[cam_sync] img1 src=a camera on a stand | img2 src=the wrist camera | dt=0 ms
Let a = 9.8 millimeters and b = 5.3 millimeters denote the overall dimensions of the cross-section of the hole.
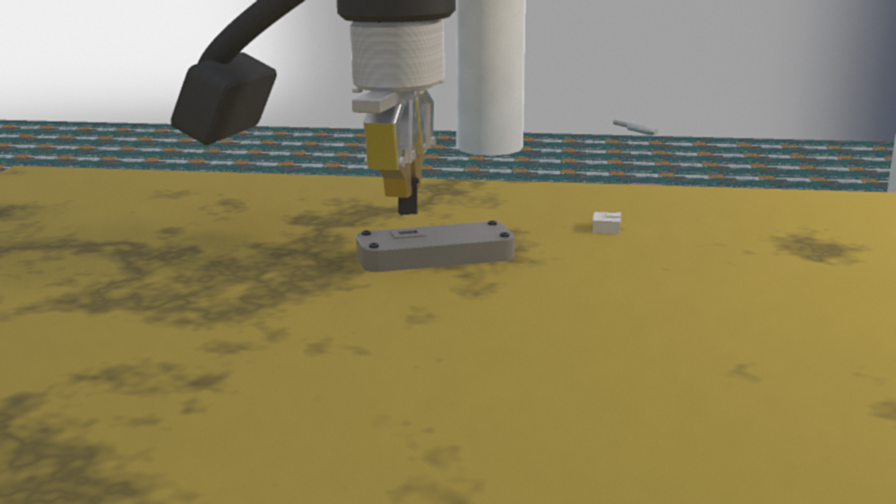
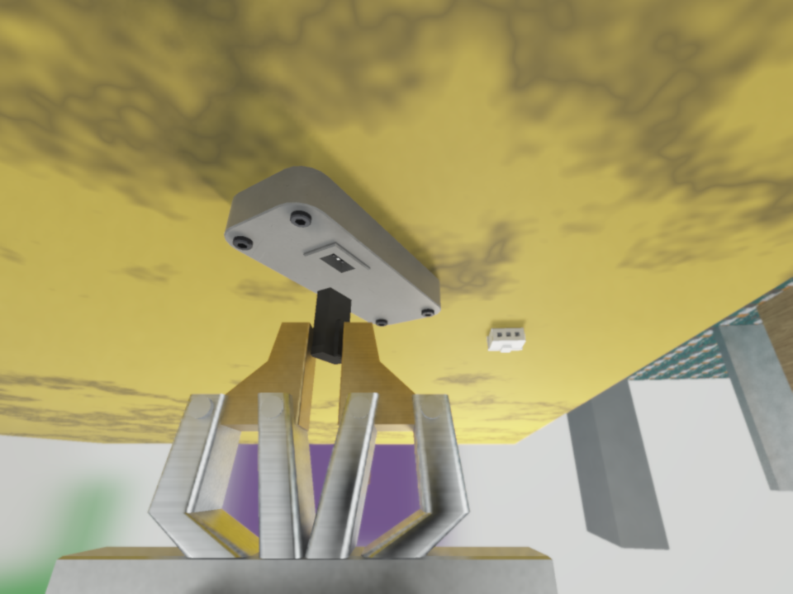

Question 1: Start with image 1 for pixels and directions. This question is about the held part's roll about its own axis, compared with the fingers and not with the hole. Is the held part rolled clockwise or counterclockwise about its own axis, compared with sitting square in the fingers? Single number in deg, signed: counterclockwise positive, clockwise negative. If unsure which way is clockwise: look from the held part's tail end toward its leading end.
31
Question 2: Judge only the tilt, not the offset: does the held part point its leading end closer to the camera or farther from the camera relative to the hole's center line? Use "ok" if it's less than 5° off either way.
ok
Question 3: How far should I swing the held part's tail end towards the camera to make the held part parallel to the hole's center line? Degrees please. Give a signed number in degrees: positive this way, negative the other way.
0
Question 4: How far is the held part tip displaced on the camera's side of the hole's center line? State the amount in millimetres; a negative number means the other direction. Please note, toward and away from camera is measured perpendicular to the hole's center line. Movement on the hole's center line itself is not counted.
0.0
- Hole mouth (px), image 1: (408, 232)
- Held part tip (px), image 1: (407, 213)
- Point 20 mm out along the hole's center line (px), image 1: (407, 193)
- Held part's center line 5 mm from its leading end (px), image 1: (407, 204)
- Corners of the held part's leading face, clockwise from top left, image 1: (398, 213), (415, 211), (417, 214), (399, 215)
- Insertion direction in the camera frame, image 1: [0.00, 0.95, 0.32]
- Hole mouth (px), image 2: (337, 263)
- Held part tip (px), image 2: (335, 294)
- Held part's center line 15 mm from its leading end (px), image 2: (330, 348)
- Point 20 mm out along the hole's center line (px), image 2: (331, 330)
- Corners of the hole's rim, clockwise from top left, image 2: (319, 258), (333, 253), (355, 268), (341, 273)
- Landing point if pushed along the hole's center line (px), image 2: (337, 263)
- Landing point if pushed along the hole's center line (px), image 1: (408, 232)
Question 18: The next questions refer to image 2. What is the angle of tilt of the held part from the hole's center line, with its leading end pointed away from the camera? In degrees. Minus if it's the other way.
0
